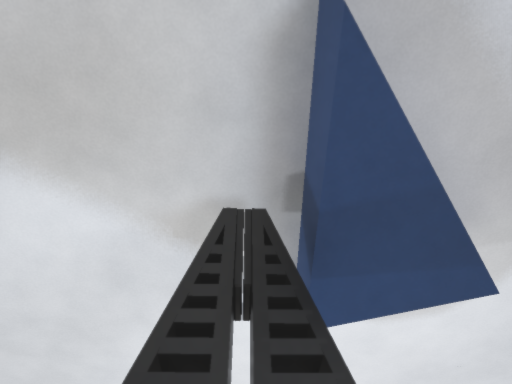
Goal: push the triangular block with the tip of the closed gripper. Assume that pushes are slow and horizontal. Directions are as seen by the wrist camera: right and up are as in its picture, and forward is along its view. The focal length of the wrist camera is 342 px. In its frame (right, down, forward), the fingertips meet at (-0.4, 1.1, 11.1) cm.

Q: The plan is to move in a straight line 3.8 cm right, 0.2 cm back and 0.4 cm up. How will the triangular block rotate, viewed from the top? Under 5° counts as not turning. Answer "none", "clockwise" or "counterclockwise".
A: none

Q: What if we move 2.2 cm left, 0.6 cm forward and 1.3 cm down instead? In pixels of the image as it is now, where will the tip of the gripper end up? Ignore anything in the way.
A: (180, 261)
